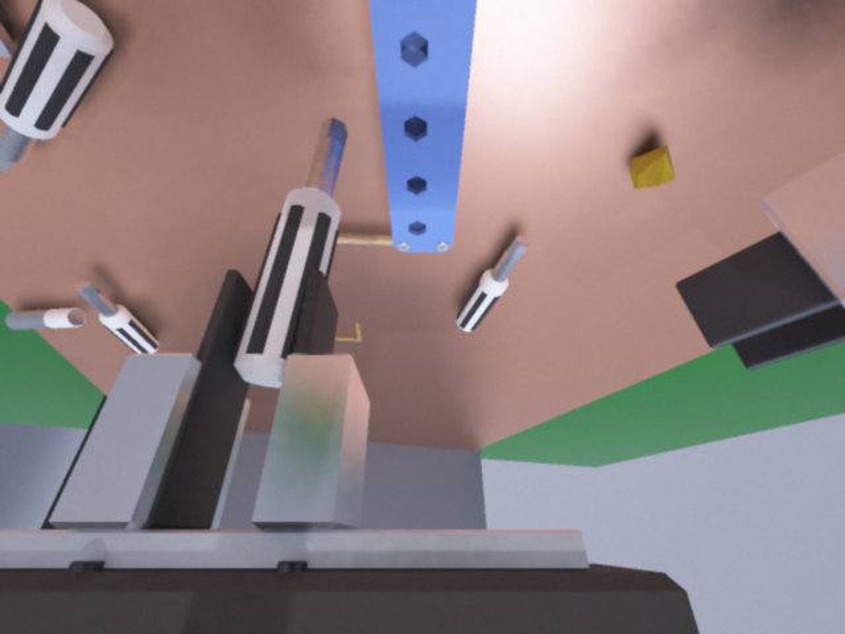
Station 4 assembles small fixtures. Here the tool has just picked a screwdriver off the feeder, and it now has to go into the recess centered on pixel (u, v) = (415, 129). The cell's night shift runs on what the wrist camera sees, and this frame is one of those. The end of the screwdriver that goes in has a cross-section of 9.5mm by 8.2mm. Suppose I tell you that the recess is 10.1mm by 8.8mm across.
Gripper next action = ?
Tilt the screwdriver's rear end 4° to the right and 9° toward the viewer, pivoting on its leading end. Shift the screwdriver 29.0 mm to the right. Then slide it straight in.
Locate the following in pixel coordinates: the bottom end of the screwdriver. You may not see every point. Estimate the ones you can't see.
[335, 127]
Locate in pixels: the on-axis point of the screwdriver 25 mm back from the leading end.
[321, 181]
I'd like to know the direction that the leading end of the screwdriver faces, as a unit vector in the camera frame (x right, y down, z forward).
[0.10, -0.91, 0.40]
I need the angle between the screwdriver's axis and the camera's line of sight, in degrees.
42
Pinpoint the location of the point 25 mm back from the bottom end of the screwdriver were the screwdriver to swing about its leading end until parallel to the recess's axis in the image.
[325, 172]
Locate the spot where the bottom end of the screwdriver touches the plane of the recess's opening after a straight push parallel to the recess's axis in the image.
[338, 113]
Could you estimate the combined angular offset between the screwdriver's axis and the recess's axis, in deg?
10
